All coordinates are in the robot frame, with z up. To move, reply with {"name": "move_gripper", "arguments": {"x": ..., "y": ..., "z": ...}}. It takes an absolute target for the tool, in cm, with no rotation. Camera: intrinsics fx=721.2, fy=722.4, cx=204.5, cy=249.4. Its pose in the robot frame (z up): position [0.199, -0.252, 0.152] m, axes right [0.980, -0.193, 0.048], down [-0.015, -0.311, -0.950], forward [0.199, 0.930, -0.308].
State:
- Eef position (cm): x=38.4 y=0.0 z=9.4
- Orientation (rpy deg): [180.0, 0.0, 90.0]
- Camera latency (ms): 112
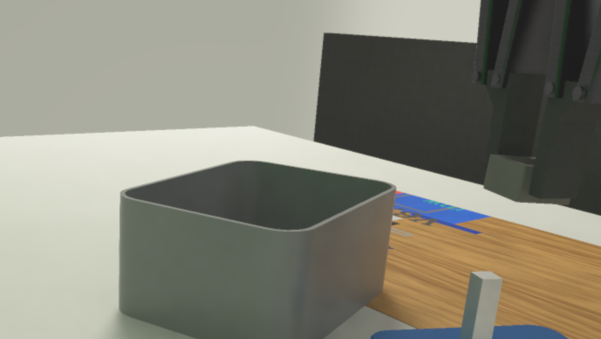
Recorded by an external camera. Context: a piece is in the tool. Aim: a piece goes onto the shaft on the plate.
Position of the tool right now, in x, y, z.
x=38.4 y=0.0 z=9.4

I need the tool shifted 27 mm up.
{"name": "move_gripper", "arguments": {"x": 38.4, "y": 0.0, "z": 12.1}}
